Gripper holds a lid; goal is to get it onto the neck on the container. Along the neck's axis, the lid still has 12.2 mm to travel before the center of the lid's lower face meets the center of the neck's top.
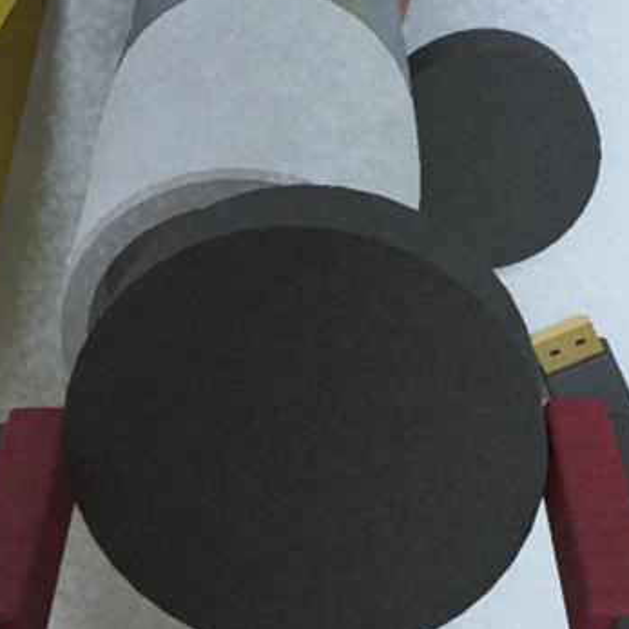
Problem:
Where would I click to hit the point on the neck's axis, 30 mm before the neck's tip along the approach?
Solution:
(226, 509)
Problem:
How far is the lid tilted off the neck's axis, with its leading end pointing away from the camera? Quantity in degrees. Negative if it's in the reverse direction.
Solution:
8
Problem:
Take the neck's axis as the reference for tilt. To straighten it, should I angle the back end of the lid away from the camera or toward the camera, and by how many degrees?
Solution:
Away from the camera, 8 degrees
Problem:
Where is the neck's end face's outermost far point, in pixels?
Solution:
(236, 488)
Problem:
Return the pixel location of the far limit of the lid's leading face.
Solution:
(298, 588)
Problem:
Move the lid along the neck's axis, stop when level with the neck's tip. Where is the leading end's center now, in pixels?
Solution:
(314, 342)
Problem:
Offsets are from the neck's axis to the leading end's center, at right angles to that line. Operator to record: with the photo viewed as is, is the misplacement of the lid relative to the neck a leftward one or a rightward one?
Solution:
Rightward
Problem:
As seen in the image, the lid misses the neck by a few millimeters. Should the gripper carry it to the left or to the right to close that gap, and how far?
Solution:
To the left, 8 mm
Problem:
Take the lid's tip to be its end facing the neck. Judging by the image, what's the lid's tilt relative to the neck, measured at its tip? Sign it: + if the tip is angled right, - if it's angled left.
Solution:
5°
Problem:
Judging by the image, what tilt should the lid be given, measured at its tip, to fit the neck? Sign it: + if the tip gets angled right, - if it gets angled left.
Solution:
-5°
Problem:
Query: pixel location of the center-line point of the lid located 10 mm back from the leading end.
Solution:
(304, 444)
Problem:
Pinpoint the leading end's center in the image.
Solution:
(313, 402)
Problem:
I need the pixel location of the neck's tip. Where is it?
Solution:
(241, 346)
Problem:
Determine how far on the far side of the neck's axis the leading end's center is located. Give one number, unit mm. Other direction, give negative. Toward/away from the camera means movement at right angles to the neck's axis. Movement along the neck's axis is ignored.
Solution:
-1
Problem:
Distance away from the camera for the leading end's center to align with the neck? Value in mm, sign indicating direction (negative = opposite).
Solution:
1
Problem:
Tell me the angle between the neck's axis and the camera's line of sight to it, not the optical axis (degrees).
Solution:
32°
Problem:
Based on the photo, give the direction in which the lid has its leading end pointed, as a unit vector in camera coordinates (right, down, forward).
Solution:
[0.10, -0.47, 0.88]
